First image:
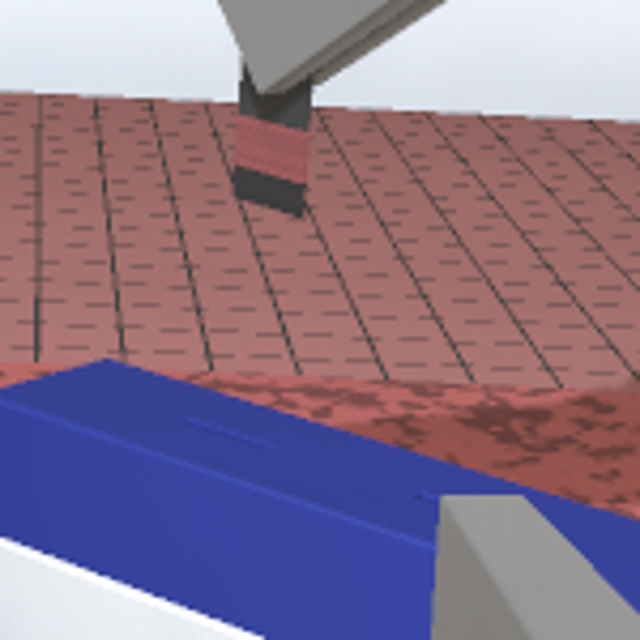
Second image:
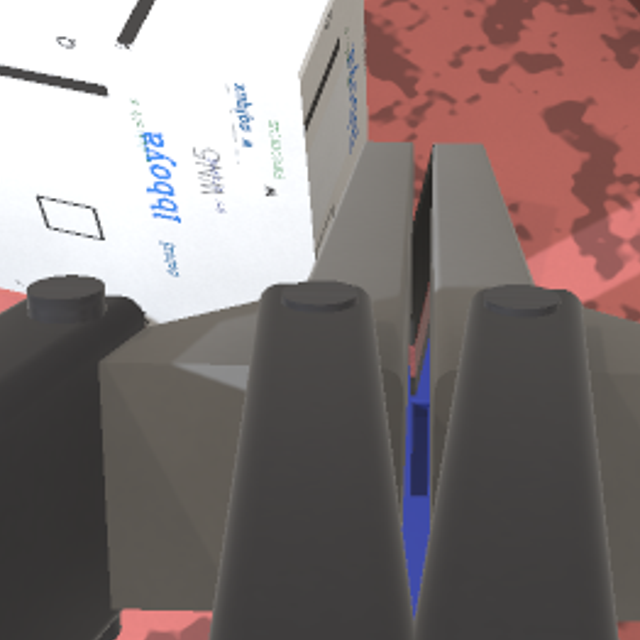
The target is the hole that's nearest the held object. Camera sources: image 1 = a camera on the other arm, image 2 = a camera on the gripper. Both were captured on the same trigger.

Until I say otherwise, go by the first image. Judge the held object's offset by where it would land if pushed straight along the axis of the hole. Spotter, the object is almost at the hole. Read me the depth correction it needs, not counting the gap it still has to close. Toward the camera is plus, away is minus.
-2 mm

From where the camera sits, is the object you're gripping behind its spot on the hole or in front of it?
In front

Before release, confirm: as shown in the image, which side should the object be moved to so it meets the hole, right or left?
Left

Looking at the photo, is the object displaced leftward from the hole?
No

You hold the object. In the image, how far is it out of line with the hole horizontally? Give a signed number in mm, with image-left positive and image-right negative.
-3 mm
